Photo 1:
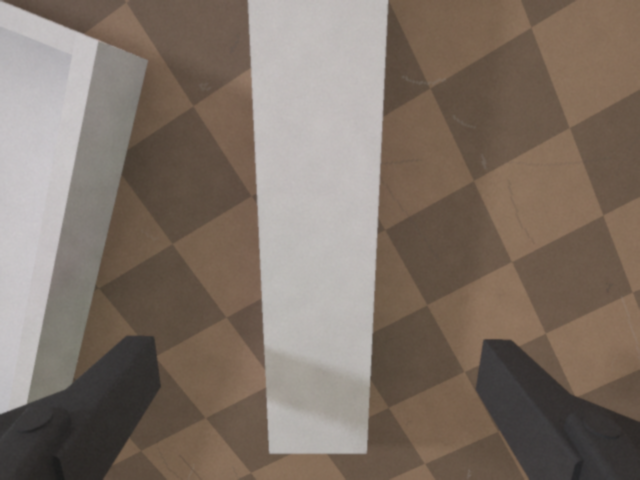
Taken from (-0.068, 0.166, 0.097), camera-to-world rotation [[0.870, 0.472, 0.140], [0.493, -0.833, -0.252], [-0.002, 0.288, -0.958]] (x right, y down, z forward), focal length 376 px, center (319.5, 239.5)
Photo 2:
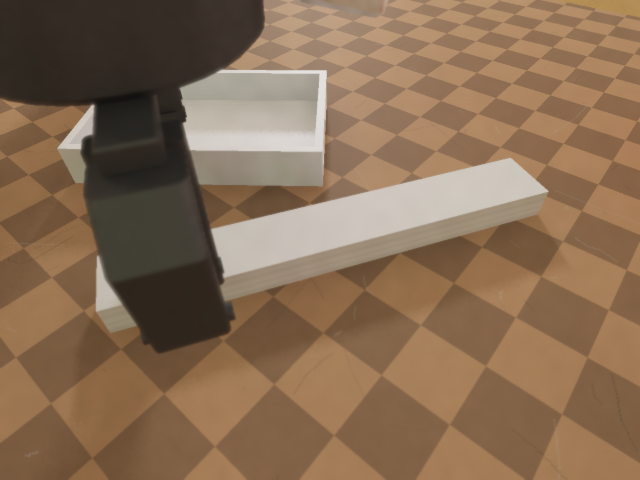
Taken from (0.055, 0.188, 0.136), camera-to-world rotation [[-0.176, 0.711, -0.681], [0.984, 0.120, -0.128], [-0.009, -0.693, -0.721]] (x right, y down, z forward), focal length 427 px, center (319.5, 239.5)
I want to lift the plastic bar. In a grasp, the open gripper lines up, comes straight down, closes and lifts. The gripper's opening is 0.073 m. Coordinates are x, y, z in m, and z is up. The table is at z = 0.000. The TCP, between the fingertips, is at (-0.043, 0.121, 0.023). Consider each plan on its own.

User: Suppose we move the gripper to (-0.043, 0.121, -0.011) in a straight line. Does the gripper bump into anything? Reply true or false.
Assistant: true

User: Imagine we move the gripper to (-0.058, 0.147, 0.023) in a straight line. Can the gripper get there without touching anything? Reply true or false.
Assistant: true

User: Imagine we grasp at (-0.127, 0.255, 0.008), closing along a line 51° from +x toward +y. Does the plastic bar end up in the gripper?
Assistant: No.

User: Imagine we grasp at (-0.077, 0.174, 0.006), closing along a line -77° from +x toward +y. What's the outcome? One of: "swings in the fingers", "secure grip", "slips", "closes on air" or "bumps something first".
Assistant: bumps something first

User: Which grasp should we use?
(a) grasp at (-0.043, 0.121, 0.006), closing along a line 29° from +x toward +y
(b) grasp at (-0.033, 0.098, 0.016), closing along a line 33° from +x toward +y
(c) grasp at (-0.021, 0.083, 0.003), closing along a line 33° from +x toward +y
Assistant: (a)

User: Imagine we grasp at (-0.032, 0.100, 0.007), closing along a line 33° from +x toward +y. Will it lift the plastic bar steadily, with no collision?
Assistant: Yes

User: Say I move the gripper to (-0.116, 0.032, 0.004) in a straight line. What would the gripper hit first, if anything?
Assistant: The tray

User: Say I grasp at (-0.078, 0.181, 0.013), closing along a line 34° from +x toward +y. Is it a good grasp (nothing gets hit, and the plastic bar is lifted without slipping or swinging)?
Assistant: No
